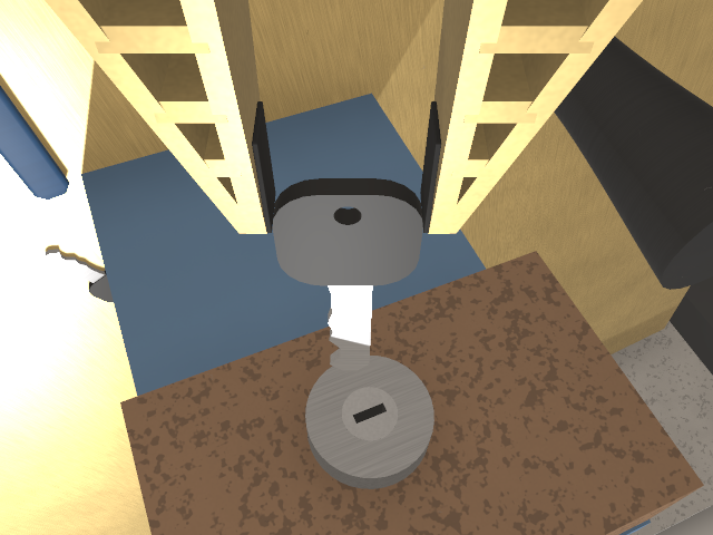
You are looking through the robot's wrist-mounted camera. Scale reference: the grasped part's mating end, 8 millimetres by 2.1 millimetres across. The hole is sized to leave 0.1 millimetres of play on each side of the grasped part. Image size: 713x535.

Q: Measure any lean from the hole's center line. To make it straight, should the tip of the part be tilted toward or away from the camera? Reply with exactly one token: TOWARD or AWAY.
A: AWAY
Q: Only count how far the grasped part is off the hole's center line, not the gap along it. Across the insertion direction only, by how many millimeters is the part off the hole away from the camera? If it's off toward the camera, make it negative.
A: -2.7 mm
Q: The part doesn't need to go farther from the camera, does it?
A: Yes, it does.
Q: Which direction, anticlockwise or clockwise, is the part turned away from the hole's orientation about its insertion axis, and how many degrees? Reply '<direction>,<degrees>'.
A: clockwise,23
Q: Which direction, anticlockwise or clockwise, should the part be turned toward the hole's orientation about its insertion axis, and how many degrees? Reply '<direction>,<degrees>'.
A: anticlockwise,23
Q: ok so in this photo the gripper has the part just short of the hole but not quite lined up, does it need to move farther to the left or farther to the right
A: farther to the right
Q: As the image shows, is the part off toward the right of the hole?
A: No
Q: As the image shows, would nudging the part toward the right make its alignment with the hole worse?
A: No
